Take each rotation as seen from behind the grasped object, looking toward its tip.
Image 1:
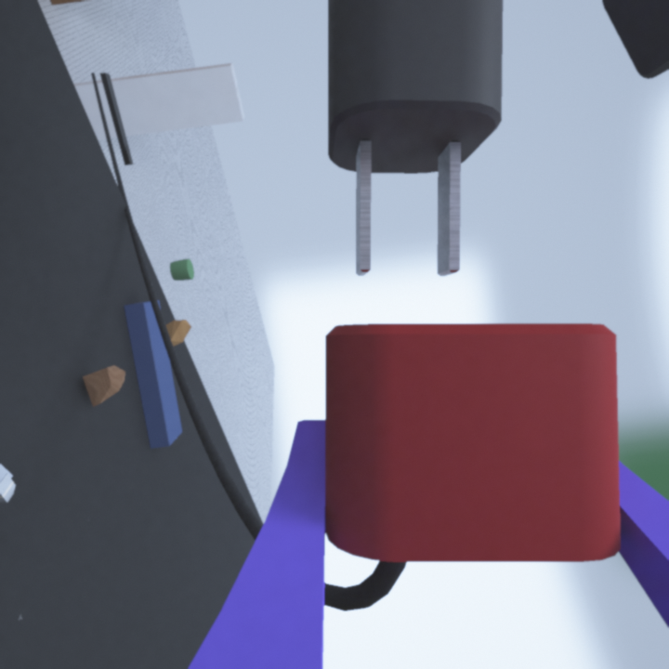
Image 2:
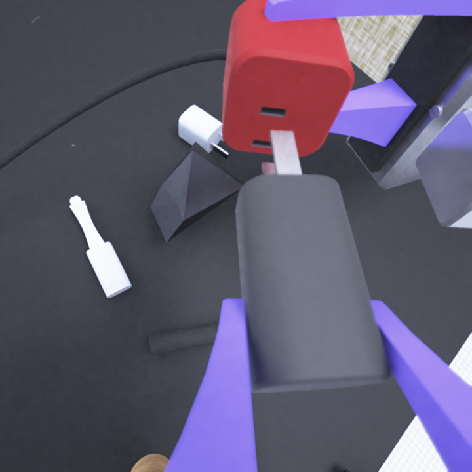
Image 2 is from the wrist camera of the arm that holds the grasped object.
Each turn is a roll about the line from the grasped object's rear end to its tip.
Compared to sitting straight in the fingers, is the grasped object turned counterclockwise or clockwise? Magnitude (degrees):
4.8° clockwise
